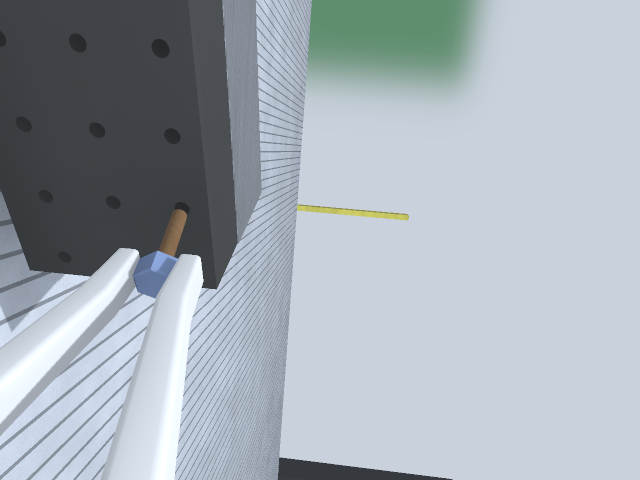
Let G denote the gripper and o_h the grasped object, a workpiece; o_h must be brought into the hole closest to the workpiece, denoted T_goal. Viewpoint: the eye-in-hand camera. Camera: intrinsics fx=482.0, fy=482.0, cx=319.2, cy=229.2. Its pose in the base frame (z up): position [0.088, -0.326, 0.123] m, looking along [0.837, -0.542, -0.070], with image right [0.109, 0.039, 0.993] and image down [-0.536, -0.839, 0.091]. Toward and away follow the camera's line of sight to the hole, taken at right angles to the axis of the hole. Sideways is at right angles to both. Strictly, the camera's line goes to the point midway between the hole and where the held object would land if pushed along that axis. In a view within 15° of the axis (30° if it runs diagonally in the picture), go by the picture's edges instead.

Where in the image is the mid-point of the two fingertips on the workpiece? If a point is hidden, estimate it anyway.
[161, 266]

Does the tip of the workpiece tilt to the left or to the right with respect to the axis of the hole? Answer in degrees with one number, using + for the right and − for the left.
-10

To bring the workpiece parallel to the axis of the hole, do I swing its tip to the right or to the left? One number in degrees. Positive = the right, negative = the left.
10

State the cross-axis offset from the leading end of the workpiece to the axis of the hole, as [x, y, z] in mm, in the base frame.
[0.0, 0.9, 0.0]

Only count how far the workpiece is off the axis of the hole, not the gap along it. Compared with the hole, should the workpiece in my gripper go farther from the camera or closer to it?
It should go closer to the camera.

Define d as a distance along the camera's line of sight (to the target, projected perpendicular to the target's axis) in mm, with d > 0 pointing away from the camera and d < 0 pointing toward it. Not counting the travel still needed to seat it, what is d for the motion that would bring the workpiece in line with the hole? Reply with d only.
-0.7

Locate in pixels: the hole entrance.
[182, 208]

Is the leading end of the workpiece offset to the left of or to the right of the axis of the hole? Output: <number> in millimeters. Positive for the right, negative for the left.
0.5

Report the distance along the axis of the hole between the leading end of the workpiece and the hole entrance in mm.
2.3 mm

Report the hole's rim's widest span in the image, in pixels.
16 px

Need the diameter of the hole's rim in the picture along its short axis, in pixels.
12 px

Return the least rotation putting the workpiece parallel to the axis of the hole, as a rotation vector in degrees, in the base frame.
[0, -7, -7]

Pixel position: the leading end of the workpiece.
[179, 215]

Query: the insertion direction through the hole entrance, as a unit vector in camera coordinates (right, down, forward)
[0.11, -0.54, 0.84]

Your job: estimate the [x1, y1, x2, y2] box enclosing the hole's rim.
[174, 202, 189, 215]

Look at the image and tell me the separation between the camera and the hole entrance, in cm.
15.4 cm

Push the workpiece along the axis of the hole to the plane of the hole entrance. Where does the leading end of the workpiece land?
[182, 211]

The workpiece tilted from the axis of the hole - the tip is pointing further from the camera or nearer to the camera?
Nearer

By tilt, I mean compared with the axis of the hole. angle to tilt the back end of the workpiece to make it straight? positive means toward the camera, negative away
+2°

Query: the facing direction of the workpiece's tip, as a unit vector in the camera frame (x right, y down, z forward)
[-0.01, -0.64, 0.77]

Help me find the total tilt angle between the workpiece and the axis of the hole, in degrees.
10°
